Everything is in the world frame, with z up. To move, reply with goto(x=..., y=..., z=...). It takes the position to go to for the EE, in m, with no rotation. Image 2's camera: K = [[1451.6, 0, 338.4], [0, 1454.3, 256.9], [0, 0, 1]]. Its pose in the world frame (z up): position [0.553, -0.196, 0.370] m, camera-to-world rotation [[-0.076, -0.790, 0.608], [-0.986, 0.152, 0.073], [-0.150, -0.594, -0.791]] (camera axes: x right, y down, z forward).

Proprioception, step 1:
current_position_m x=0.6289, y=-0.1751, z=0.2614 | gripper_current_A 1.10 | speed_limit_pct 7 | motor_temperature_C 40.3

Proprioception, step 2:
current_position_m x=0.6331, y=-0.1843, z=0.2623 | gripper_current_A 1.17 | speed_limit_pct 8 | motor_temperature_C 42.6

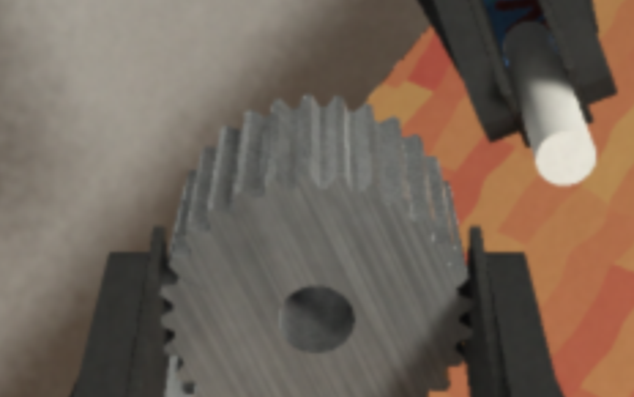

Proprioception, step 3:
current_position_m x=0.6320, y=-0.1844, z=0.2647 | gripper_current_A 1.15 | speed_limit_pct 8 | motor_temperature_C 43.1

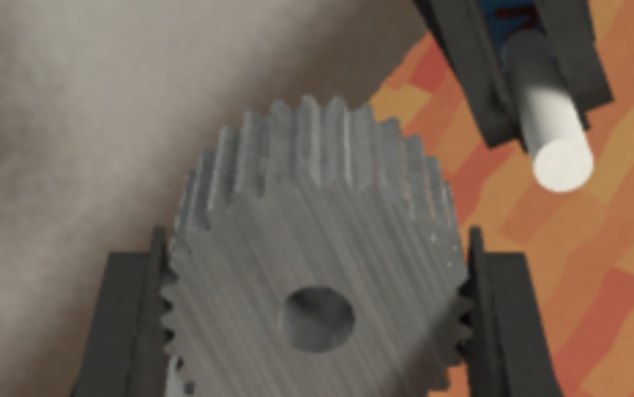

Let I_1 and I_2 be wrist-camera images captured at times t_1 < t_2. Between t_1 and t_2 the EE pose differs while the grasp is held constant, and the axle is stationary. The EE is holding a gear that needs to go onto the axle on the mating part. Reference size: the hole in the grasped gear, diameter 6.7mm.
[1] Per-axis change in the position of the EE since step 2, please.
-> x=-0.0011, y=-0.0001, z=0.0024
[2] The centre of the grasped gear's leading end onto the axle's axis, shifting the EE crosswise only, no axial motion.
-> goto(x=0.6305, y=-0.2102, z=0.2611)
